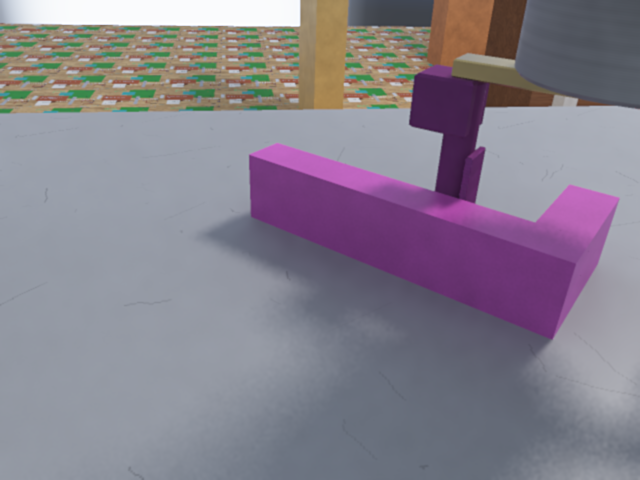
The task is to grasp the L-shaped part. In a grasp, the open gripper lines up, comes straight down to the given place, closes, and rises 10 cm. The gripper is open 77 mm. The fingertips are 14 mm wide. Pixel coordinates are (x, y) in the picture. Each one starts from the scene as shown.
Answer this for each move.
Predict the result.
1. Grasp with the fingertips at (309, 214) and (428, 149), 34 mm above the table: The fingers miss it, and close on air.
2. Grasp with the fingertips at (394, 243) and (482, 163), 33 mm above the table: The fingers miss it, and close on air.
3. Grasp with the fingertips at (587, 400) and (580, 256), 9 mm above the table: A finger hits the L-shaped part on the way in.
